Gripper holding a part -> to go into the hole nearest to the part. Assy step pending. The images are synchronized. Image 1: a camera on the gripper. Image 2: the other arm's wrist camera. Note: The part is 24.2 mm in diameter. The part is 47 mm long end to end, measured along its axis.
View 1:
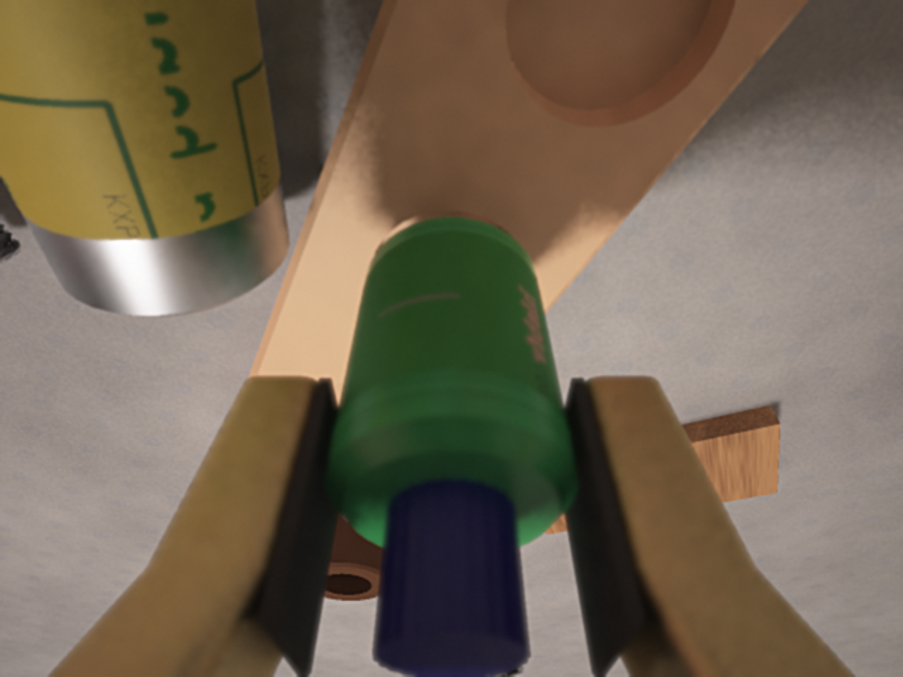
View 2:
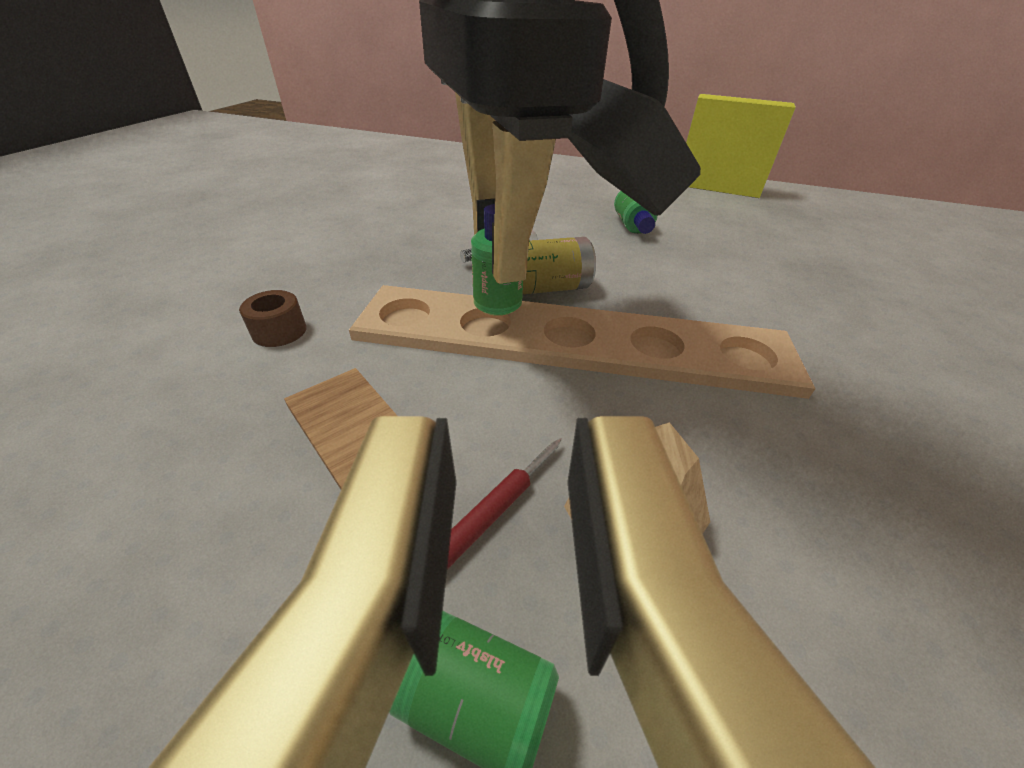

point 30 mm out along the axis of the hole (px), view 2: [484, 267]
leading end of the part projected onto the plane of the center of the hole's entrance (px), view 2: [497, 319]
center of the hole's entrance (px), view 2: [485, 321]

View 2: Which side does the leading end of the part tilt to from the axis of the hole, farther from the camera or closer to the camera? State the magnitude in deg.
0 deg
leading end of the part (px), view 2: [497, 304]
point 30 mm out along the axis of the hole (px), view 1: [448, 427]
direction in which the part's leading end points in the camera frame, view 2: [-0.03, 0.74, 0.68]
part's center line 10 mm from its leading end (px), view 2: [497, 286]
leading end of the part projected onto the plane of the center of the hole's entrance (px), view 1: [451, 248]
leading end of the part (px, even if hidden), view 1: [451, 284]
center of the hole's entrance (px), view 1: [449, 281]

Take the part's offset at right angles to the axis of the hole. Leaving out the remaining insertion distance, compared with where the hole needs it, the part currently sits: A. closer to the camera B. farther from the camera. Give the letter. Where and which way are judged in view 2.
B

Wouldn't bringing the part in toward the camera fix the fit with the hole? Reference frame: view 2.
Yes
